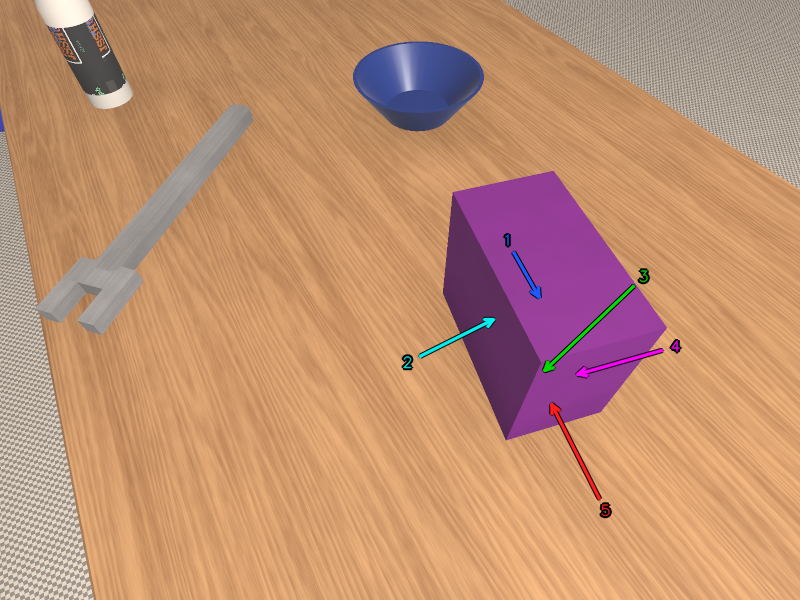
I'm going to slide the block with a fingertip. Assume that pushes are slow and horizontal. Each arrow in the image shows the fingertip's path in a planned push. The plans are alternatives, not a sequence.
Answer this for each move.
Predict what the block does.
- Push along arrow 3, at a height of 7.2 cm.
It slides, and turns clockwise by about 45° (seen from above).
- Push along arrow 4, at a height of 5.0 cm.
It slides, and turns clockwise by about 30° (seen from above).
